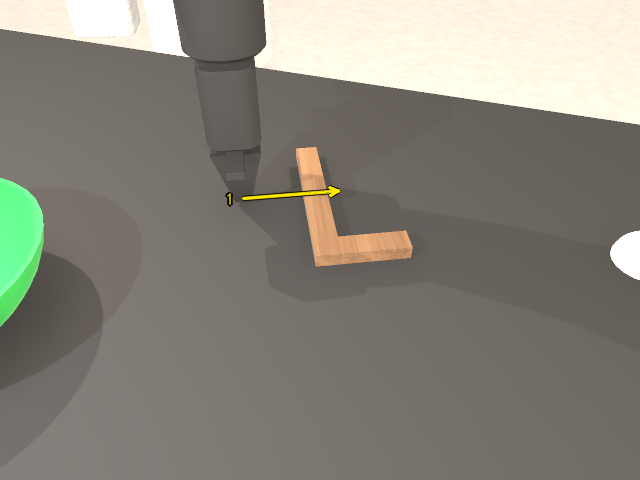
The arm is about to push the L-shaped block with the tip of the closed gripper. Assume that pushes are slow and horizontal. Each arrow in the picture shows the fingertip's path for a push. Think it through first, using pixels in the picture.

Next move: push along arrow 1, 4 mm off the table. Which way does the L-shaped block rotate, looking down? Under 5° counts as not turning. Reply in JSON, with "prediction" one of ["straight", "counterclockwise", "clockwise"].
Center of mass: (330, 211)
Path: (243, 198) to (338, 191)
Looking along the push, its line passes 27 mm left of the center of mass.
Pushing on the left turns it clockwise.
Answer: {"prediction": "clockwise"}
